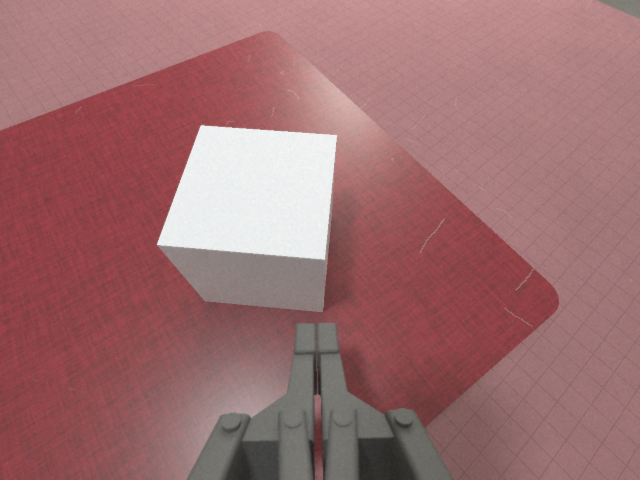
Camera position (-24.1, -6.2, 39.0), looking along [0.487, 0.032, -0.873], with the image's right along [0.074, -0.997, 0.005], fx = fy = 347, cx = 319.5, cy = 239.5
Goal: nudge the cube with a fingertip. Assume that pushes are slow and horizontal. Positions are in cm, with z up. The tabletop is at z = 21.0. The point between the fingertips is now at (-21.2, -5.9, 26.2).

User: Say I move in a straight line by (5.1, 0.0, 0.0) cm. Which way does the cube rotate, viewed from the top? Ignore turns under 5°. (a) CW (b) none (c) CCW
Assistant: c

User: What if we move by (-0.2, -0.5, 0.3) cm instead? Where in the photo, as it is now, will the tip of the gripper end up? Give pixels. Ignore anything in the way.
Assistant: (329, 350)

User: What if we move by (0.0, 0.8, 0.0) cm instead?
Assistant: (294, 343)

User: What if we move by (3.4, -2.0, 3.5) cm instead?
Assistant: (386, 215)

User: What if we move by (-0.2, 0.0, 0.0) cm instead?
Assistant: (316, 350)
